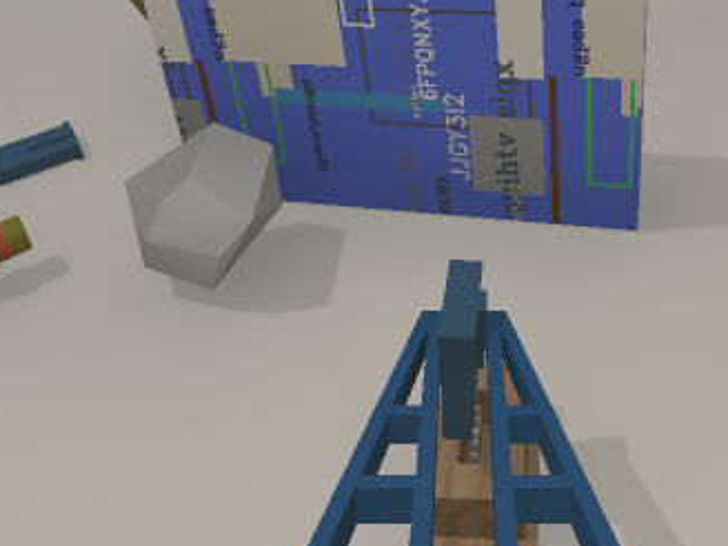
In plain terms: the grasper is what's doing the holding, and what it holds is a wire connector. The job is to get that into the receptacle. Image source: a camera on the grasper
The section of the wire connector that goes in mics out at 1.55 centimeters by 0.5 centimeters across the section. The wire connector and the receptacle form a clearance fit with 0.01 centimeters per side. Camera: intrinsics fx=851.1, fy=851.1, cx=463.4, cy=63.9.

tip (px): [461, 402]
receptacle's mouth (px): [475, 424]
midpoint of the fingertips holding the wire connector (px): [463, 321]
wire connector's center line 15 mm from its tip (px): [461, 339]
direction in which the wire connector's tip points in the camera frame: [0.00, 0.88, 0.48]
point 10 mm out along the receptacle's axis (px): [471, 386]
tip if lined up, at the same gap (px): [472, 390]
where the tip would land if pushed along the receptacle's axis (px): [465, 436]

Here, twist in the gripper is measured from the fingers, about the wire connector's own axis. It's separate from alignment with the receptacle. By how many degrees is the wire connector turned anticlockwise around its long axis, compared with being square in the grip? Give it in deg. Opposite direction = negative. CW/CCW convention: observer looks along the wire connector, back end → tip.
-6

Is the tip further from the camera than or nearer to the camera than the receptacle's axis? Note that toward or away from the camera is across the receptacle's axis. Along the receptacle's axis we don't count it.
nearer

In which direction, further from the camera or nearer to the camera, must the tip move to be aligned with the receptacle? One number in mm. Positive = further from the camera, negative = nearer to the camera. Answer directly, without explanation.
2.3

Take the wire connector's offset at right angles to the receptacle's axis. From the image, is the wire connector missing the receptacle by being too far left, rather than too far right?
Yes

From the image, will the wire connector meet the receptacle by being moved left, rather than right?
No

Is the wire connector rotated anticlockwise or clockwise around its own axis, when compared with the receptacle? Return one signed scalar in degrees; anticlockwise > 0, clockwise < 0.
0

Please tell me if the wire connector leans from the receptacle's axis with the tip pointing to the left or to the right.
left

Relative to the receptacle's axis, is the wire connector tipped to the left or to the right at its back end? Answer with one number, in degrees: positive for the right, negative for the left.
4
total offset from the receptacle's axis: 3.1 mm
